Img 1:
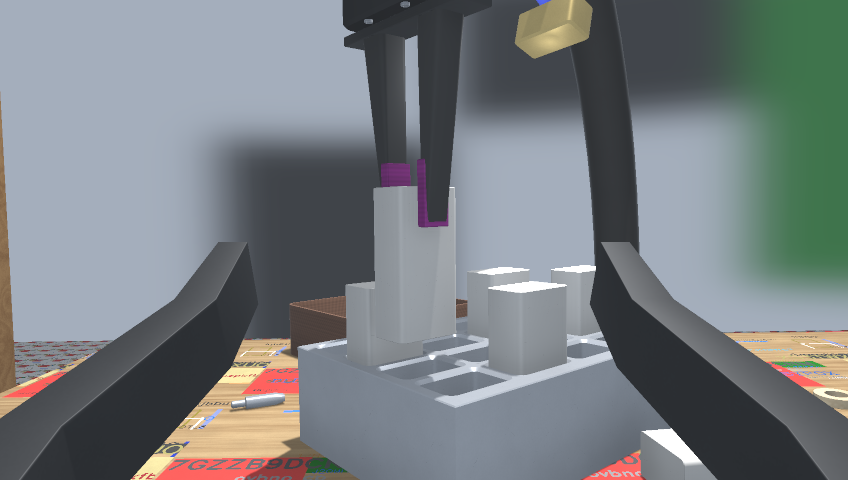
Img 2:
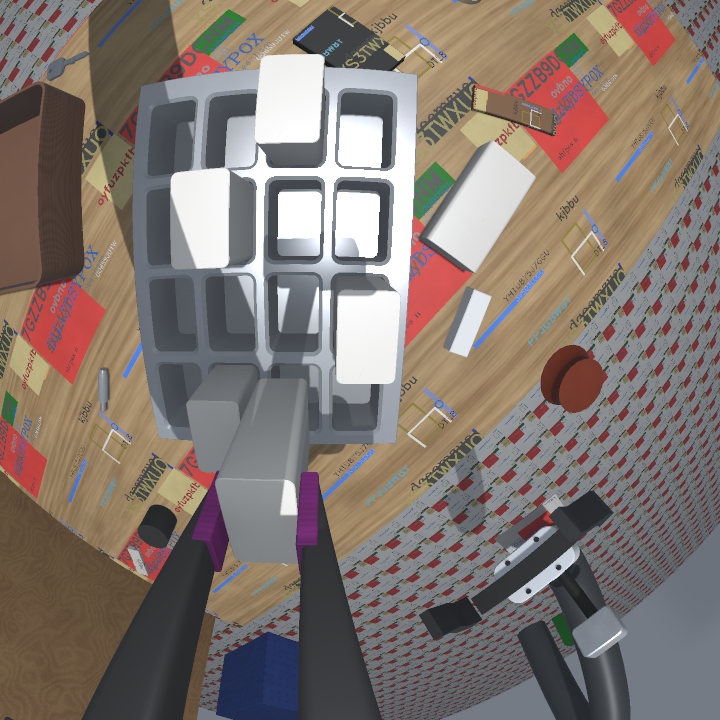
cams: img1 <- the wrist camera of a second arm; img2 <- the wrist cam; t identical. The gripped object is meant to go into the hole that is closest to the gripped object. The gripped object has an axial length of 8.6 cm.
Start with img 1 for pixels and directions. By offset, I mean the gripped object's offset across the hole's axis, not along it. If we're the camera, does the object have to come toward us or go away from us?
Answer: toward us

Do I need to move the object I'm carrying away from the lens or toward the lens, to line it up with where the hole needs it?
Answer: I need to move it toward the lens.

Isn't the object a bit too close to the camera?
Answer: No

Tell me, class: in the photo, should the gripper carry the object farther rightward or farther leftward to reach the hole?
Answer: It should carry it farther rightward.

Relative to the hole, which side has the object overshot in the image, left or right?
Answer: Left
